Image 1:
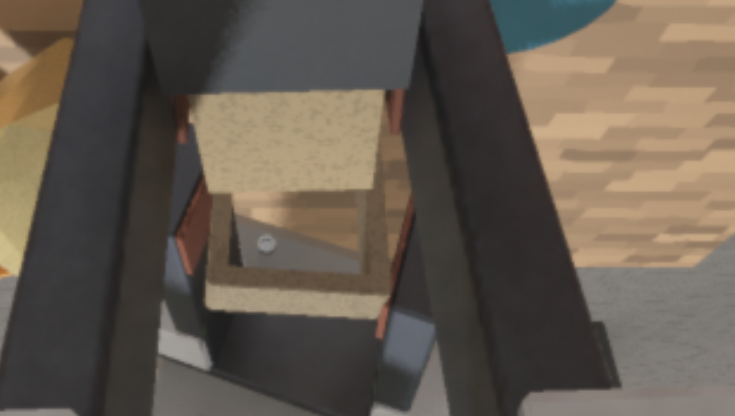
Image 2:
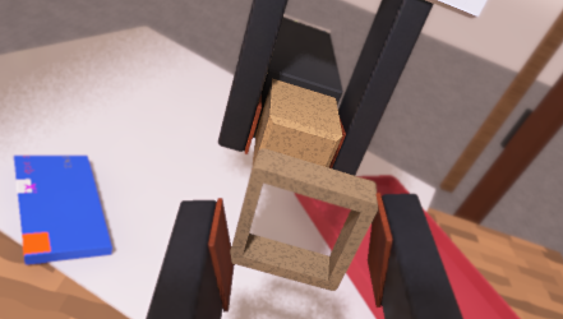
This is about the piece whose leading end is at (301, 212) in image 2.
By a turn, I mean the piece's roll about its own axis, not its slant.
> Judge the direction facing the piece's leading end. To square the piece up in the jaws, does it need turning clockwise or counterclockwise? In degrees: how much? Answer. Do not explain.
clockwise, 18°
